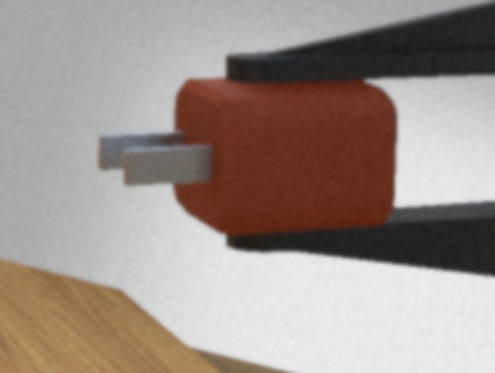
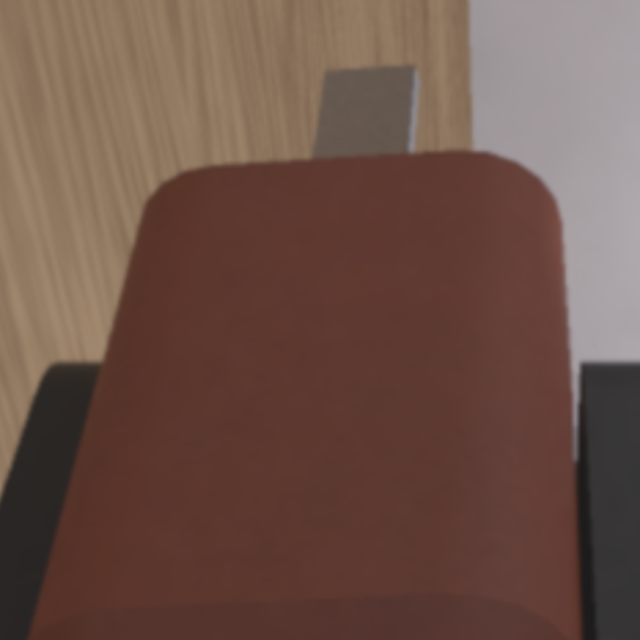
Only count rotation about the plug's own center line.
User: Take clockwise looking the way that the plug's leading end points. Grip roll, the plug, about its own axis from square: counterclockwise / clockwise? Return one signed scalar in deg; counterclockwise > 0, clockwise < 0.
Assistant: 4
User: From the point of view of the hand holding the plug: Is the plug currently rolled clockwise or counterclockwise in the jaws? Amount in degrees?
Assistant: Counterclockwise, 4 deg
